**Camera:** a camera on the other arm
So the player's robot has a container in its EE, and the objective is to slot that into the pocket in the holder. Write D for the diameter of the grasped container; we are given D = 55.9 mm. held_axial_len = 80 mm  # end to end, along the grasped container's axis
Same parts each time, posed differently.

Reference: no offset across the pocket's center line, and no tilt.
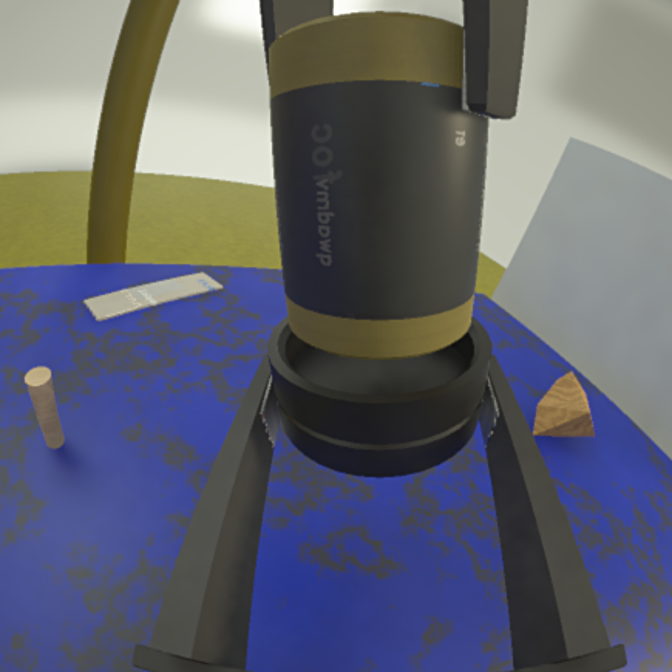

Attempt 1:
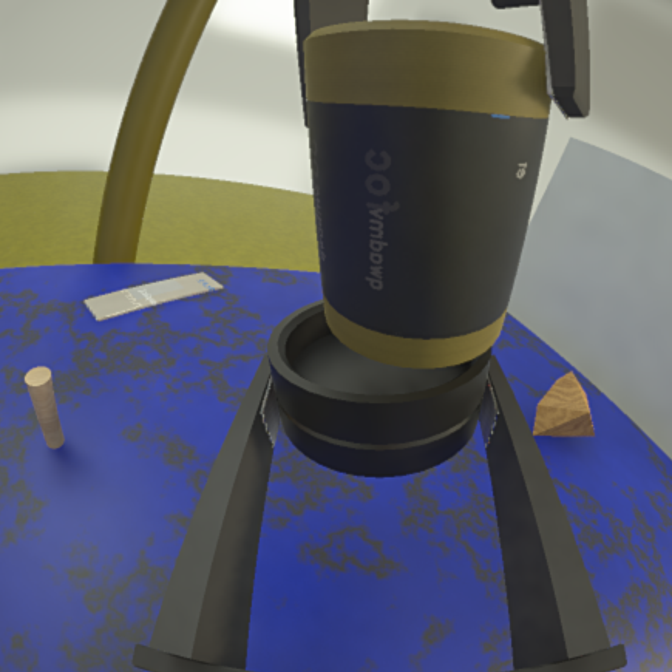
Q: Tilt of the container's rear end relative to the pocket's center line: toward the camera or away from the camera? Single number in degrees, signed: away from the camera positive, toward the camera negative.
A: -12

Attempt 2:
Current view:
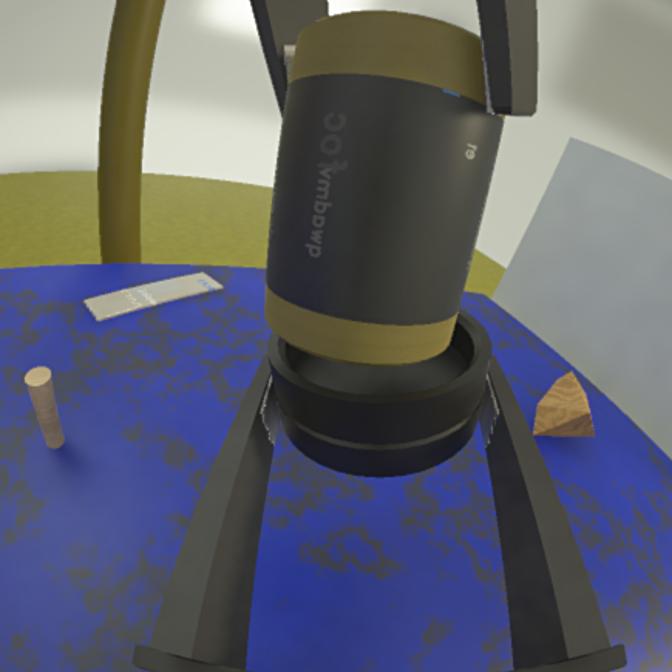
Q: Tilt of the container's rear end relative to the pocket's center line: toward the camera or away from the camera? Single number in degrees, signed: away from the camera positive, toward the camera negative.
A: +3

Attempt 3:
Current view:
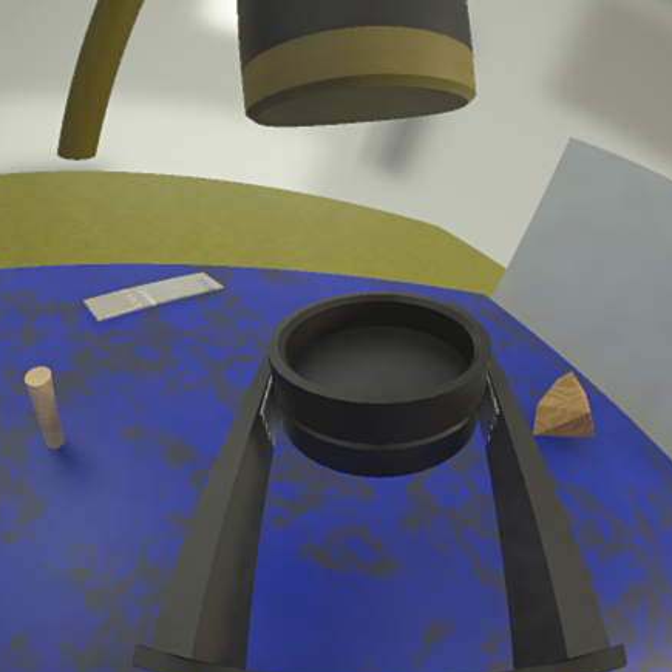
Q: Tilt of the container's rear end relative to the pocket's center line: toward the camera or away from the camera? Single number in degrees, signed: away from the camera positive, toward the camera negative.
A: +4

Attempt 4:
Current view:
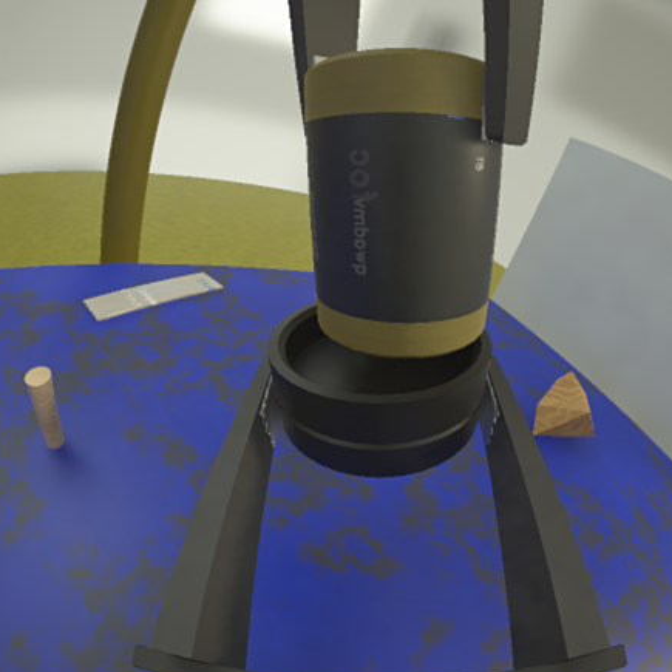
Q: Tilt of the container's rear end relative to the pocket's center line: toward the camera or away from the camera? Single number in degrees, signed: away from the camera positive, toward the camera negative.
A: 0

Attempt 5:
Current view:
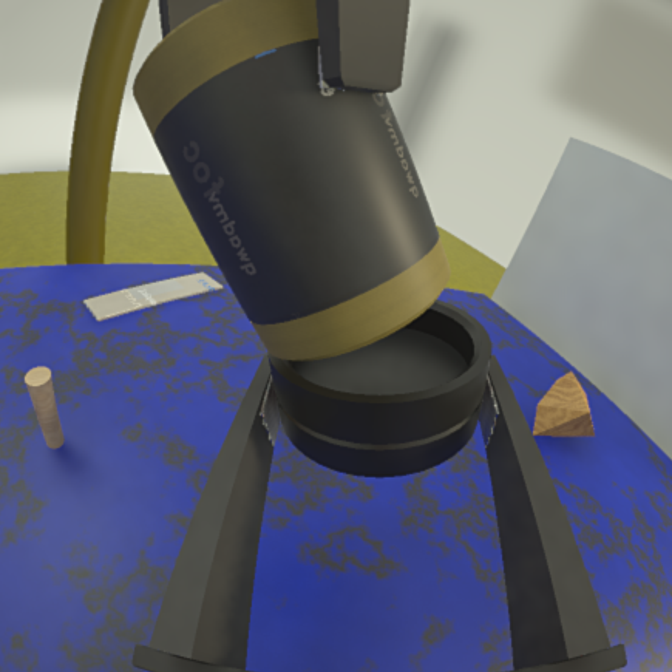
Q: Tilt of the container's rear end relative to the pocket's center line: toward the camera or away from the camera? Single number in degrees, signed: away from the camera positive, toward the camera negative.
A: +1
